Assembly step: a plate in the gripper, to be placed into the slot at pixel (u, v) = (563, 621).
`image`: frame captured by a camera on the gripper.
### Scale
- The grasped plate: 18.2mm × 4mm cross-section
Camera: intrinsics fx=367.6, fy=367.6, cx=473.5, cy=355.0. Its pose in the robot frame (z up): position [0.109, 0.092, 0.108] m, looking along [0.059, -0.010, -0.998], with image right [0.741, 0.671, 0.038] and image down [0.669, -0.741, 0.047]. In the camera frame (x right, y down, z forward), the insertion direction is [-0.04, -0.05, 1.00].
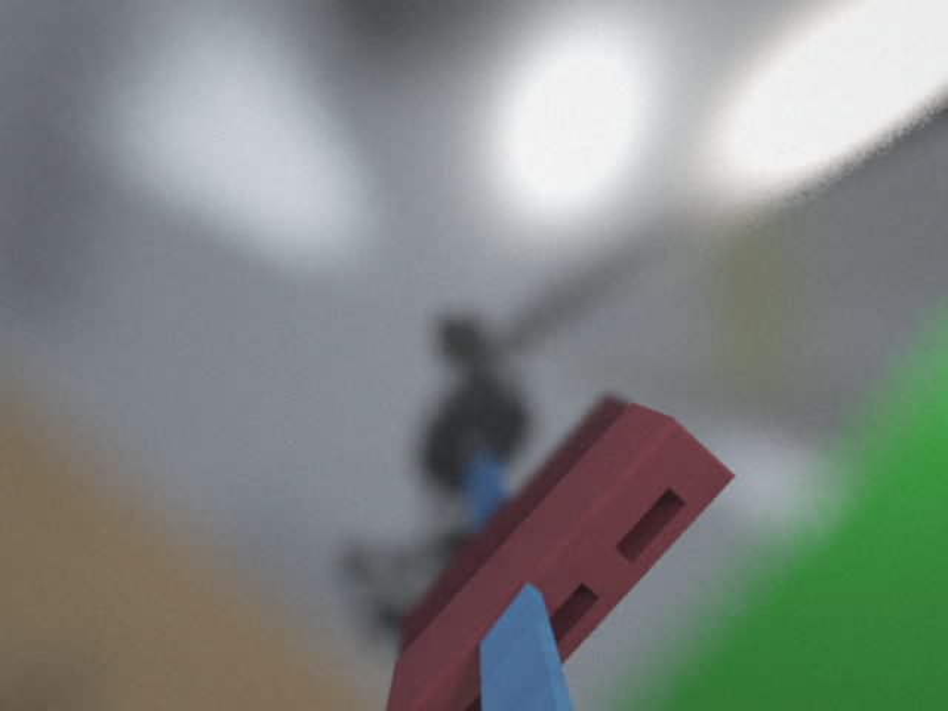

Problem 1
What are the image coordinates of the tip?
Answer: (510, 617)
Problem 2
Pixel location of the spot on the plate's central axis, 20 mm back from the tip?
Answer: (521, 696)
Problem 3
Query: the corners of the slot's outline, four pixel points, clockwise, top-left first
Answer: (582, 582), (600, 598), (544, 659), (526, 643)
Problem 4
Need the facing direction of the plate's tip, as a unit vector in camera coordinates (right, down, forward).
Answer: [0.00, -0.01, 1.00]
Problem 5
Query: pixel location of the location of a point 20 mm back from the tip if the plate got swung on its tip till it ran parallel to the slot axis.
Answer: (525, 700)
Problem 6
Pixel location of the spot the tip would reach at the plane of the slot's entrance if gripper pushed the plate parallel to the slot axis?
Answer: (509, 611)
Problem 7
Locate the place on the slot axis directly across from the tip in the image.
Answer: (565, 627)
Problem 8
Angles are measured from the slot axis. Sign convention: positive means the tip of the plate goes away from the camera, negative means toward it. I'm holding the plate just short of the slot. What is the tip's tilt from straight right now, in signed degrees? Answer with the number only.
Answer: 3
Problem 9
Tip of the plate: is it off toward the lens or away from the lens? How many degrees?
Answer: Away from the lens, 3°
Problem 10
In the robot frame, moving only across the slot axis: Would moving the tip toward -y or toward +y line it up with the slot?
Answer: +y
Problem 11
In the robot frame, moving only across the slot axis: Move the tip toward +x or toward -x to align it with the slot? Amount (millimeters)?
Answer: +x, 11.6 mm
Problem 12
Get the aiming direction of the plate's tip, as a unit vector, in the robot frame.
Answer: [0.05, 0.00, -1.00]
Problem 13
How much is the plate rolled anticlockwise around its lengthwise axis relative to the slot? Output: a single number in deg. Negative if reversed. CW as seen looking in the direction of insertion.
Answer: +4
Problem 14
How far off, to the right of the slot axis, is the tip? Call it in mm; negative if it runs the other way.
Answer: -12.0
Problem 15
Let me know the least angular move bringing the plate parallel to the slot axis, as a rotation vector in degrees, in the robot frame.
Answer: [0, 3, 0]
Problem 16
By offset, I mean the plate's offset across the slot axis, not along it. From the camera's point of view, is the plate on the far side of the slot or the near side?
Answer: The near side
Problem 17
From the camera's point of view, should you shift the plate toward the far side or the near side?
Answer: The far side
